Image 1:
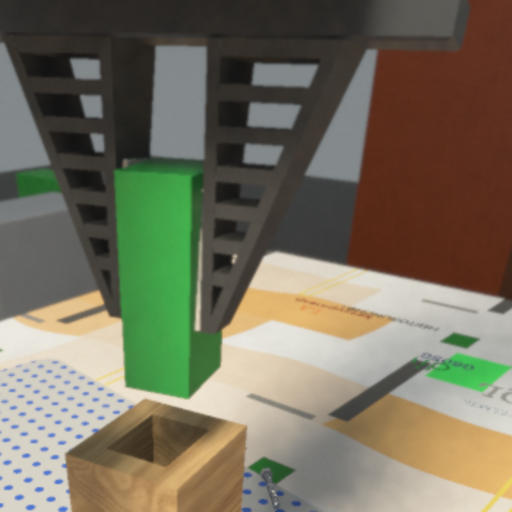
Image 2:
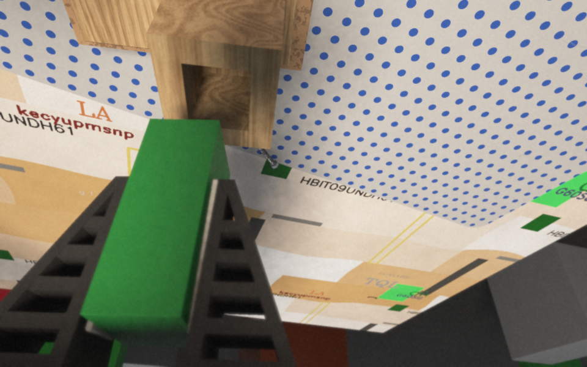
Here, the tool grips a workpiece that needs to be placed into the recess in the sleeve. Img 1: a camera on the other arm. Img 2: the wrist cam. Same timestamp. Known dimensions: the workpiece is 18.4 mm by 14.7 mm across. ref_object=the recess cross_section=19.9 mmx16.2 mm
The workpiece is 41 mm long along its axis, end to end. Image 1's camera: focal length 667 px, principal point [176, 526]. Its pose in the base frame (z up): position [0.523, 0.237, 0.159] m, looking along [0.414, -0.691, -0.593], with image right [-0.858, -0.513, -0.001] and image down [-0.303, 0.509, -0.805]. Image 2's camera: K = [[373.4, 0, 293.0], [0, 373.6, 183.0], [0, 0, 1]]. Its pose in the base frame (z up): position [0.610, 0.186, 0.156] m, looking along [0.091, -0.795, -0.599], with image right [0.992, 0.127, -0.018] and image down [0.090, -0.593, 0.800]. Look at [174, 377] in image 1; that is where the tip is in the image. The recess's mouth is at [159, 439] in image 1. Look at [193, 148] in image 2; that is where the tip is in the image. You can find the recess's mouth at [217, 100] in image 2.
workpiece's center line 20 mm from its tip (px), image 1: [174, 283]
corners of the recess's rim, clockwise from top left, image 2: [181, 63], [251, 71], [248, 131], [189, 125]
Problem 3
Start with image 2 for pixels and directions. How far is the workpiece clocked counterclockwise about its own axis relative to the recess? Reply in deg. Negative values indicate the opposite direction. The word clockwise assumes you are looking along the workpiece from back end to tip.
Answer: 7
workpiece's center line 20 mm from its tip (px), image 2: [175, 223]
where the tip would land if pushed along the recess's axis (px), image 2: [204, 102]
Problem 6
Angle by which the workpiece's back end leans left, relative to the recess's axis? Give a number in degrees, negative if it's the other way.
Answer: 0
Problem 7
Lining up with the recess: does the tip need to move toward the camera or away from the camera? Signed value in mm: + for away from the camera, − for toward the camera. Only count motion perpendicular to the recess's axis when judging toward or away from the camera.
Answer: -2.0
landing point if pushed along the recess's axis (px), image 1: [174, 440]
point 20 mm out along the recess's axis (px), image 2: [205, 160]
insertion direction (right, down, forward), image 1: [0.00, 0.81, 0.59]
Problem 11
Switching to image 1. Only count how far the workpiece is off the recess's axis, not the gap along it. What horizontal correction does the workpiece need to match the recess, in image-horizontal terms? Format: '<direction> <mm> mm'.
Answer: left 3.6 mm
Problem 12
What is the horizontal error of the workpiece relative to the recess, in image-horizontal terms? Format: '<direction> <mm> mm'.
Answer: right 3.6 mm
